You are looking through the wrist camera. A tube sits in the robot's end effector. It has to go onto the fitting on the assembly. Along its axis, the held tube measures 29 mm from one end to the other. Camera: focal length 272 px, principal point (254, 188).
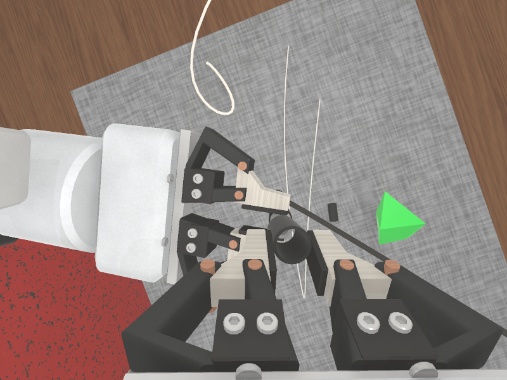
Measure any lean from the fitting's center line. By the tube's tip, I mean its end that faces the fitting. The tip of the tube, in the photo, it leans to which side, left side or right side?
left
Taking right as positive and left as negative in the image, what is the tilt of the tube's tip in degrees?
-5°
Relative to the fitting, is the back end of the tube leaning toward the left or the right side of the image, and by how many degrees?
Toward the right side, 5 degrees
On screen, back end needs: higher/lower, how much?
Lower, 3°
